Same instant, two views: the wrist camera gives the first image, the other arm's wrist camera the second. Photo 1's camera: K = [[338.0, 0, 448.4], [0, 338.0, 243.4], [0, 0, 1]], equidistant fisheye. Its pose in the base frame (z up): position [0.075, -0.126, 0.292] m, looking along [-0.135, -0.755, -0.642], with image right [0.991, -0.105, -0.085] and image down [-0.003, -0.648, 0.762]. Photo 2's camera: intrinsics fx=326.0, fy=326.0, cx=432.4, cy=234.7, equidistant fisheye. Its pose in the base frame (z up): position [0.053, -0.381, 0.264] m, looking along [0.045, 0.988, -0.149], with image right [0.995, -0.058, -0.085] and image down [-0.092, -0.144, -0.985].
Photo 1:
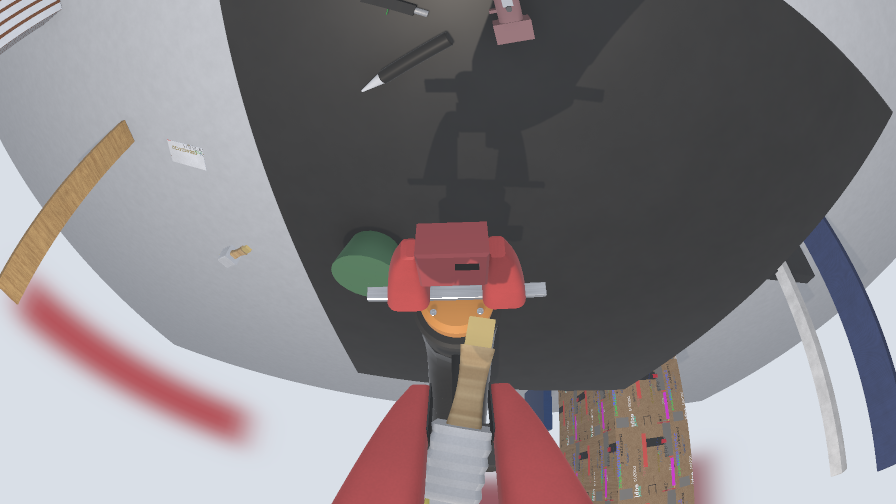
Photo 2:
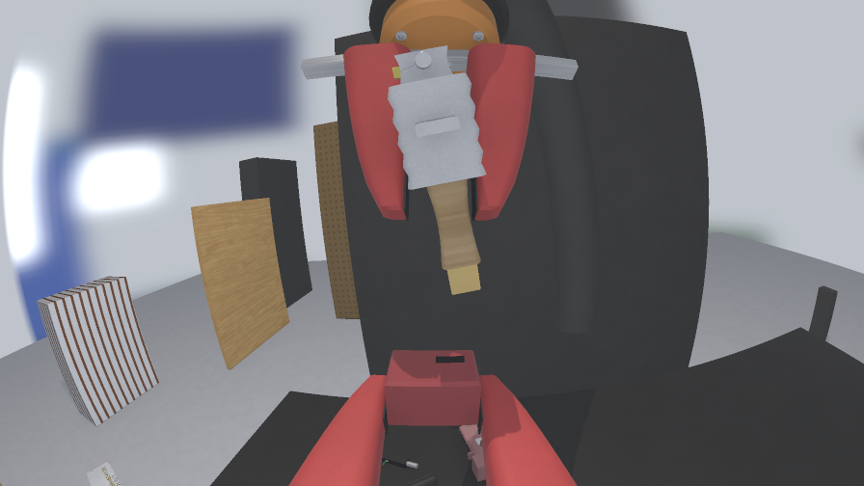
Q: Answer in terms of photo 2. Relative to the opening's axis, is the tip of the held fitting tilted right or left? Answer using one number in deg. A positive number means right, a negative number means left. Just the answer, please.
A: 10

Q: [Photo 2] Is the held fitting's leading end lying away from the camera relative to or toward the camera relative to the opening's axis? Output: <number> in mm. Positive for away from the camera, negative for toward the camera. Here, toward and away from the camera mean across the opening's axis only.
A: 3.6

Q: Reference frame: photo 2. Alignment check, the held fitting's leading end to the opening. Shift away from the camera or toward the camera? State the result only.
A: Toward

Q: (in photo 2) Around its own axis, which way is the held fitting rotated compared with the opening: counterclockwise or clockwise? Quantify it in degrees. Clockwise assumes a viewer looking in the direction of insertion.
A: Counterclockwise, 1°

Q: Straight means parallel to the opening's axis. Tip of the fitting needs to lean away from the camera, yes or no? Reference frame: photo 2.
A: No

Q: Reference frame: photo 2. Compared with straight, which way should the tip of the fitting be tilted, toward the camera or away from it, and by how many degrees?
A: Toward the camera, 16°
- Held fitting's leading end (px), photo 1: (482, 318)
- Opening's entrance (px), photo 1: (467, 267)
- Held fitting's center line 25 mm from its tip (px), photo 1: (473, 375)
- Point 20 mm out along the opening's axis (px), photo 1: (468, 302)
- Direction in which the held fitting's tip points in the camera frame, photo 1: [0.18, -0.90, 0.40]
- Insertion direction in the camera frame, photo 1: [0.00, -0.77, 0.64]
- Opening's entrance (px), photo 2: (450, 359)
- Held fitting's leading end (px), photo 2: (465, 289)
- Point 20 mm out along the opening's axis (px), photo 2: (451, 316)
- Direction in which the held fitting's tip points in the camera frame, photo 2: [0.19, 0.89, 0.40]
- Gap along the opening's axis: 30.5 mm
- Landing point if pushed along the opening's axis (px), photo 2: (463, 355)
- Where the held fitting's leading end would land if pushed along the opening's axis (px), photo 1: (479, 262)

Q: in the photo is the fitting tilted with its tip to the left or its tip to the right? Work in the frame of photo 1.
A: right

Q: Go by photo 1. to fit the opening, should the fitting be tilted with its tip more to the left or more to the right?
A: left
